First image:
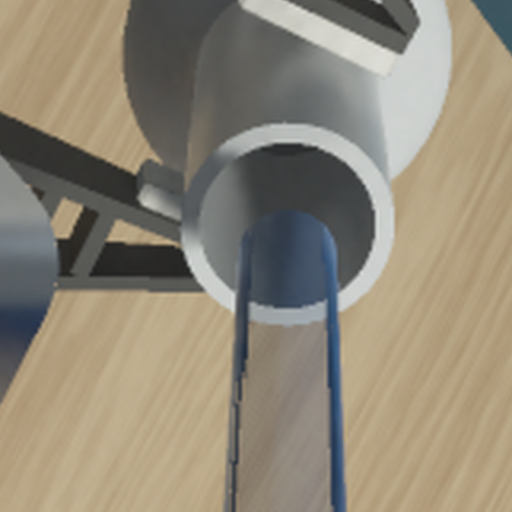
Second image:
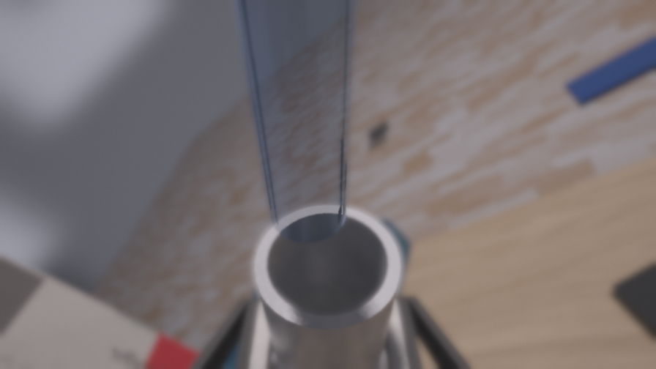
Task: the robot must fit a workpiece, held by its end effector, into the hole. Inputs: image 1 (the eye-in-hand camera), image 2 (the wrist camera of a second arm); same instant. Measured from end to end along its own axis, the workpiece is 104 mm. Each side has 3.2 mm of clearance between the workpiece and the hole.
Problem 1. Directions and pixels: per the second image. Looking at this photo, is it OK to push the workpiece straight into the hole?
Yes. It's lined up and straight, so slide it straight in.

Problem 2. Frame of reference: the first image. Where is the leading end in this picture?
[287, 256]

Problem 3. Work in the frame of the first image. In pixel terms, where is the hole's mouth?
[287, 228]

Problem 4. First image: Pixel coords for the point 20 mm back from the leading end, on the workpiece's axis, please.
[285, 401]

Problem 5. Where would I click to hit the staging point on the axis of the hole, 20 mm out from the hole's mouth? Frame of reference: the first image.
[287, 358]

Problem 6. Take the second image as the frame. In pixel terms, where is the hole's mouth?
[327, 258]

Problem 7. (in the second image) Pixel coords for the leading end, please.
[308, 212]

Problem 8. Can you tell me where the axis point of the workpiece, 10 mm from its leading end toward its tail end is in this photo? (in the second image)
[303, 125]

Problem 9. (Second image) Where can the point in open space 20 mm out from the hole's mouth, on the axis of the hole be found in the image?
[325, 104]

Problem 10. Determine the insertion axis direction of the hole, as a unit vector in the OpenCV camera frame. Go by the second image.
[0.01, 0.72, 0.69]

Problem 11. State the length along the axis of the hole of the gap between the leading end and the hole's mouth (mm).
8.8

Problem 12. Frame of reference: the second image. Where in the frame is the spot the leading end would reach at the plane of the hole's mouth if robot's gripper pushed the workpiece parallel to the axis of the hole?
[312, 265]

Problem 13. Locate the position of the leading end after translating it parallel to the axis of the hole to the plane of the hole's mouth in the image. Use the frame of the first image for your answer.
[287, 204]
